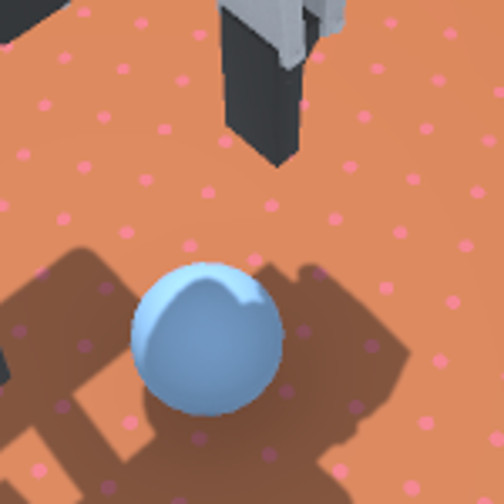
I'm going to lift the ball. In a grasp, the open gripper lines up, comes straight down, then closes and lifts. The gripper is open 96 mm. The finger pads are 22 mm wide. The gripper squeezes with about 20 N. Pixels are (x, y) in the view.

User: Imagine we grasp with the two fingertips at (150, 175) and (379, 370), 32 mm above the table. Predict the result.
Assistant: It slips out as the fingers close.
